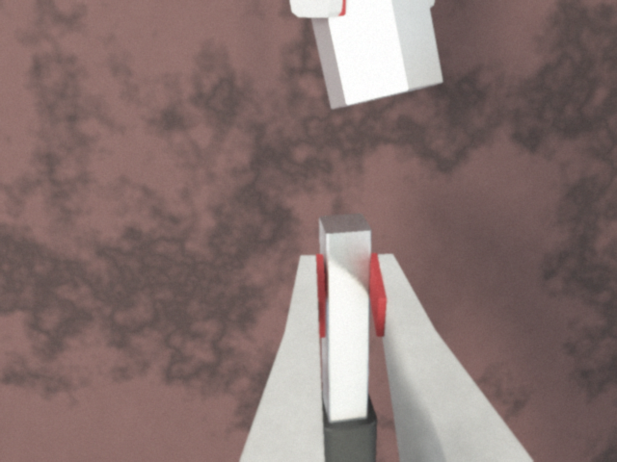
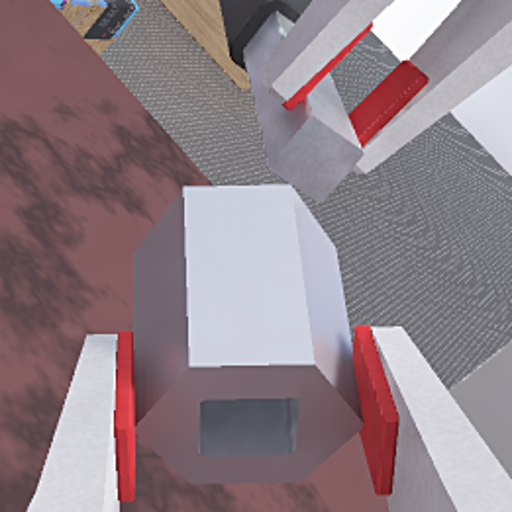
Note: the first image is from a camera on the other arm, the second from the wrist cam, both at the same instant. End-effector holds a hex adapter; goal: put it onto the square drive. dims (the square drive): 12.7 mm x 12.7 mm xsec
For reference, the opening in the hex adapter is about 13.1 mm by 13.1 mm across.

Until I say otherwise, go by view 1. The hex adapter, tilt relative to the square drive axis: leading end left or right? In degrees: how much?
right, 13 degrees
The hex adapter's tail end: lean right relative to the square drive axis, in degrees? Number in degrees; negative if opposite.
-13
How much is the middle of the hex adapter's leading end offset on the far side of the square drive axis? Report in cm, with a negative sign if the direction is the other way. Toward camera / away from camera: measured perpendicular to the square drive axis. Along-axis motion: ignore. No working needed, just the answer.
1.31
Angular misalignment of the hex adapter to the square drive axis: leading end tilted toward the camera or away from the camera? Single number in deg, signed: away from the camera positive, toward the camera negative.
-11
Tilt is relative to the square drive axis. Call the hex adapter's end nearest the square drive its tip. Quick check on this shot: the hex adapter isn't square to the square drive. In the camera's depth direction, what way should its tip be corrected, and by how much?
Away from the camera, 11°
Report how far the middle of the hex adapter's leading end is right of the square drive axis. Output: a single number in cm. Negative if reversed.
1.07
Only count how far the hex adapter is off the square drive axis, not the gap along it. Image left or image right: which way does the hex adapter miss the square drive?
Image right
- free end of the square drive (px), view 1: [344, 223]
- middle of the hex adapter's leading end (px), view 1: [385, 96]
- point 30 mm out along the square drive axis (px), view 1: [344, 116]
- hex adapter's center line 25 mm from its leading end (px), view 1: [366, 2]
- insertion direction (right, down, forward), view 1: [0.03, 0.92, 0.40]
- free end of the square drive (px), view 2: [316, 160]
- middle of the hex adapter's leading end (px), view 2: [234, 248]
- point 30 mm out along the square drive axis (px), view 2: [341, 237]
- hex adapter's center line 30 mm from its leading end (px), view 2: [246, 405]
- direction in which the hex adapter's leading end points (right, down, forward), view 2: [-0.01, -0.72, 0.69]
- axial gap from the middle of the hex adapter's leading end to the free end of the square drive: 3.25 cm
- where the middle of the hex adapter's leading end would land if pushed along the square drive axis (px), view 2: [222, 163]
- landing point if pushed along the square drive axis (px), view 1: [382, 206]
